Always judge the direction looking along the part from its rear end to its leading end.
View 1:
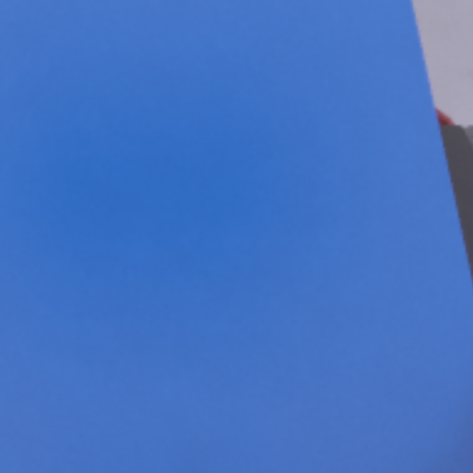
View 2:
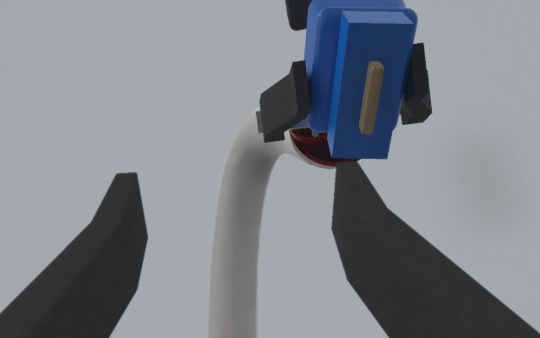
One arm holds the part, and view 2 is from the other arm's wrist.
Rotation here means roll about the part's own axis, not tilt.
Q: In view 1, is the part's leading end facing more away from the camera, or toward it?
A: Away
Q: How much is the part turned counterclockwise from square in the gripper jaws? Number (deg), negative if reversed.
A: 9.8
